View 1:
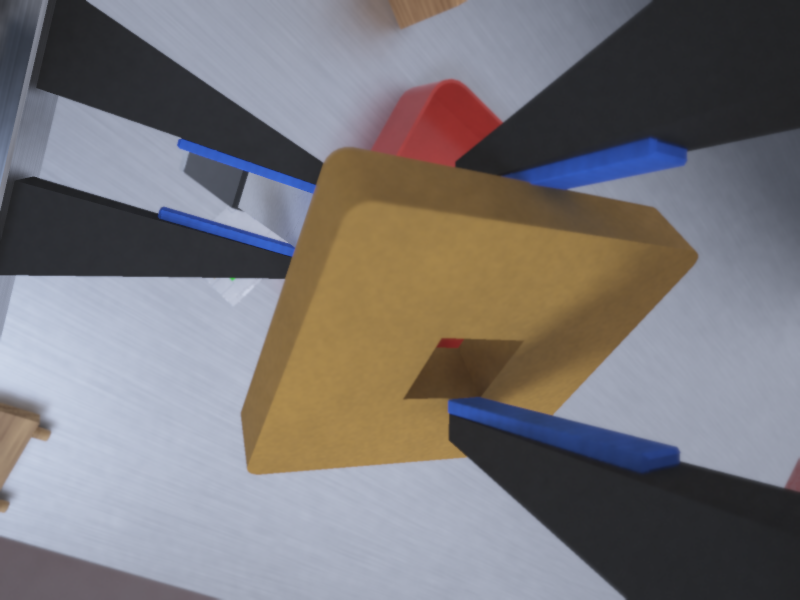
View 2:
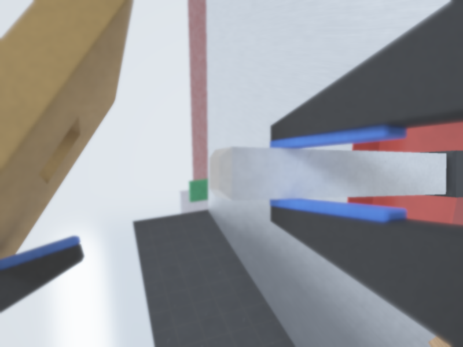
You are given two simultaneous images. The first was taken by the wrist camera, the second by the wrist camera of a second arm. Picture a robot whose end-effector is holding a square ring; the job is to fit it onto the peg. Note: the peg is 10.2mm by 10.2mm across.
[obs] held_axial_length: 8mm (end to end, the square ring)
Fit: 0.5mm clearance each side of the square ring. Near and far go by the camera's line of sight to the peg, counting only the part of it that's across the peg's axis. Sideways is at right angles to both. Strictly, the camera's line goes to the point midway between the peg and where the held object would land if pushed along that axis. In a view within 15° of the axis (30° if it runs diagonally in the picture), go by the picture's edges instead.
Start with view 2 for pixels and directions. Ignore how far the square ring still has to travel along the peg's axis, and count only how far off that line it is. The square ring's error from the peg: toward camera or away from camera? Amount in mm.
Away from camera, 1 mm.

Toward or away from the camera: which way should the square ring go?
Toward the camera

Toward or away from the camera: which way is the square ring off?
Away from the camera

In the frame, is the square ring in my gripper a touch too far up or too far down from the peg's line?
up

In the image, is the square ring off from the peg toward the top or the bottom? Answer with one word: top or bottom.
top

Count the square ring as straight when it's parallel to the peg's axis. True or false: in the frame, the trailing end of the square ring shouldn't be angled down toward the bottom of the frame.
False

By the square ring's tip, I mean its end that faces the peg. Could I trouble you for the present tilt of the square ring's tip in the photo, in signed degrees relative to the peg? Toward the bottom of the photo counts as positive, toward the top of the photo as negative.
+29°

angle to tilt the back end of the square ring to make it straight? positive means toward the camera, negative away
+4°
